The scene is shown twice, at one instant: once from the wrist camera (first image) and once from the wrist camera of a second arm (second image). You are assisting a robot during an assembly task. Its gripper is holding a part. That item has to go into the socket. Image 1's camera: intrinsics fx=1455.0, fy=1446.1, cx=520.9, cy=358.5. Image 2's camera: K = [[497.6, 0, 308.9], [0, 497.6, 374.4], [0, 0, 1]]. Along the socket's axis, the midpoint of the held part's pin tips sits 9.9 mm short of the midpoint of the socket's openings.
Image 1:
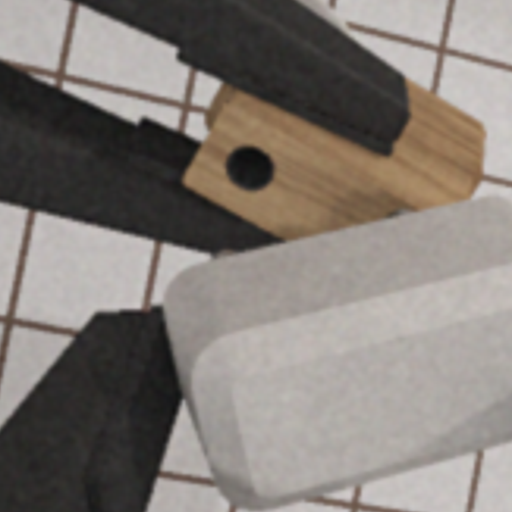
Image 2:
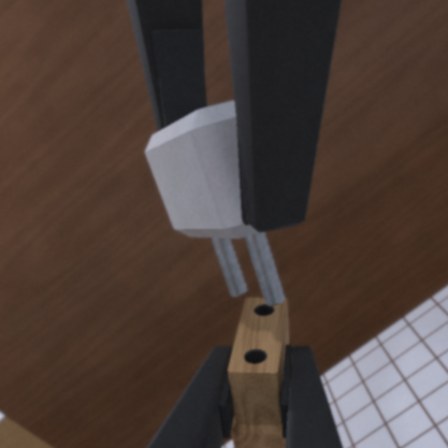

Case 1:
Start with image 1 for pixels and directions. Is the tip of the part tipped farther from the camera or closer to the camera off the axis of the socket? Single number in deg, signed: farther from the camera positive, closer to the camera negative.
12

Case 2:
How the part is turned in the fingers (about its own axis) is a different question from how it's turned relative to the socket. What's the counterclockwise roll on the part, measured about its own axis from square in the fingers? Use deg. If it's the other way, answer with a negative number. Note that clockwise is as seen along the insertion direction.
6

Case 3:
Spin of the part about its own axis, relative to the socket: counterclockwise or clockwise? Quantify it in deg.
Counterclockwise, 38 deg

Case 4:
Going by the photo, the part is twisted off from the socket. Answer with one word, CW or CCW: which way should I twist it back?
CW

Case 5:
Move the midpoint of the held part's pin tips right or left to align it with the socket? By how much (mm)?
0.0 mm

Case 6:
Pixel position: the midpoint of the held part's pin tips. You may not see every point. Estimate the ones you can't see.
[314, 247]

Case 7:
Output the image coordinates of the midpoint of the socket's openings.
[325, 210]

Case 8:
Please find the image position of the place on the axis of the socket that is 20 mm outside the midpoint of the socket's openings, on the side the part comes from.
[300, 290]

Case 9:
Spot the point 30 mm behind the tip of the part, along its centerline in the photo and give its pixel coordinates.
[390, 353]

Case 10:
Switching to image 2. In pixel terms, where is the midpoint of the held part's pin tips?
[256, 298]

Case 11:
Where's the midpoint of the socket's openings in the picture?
[260, 331]

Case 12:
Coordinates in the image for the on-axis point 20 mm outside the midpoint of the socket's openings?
[253, 259]

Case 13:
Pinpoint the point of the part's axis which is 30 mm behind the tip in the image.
[213, 165]

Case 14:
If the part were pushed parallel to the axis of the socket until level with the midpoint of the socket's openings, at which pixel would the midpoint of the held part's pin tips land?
[259, 331]

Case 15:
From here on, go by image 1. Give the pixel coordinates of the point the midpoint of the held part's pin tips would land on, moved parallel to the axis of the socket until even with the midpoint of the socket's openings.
[325, 210]
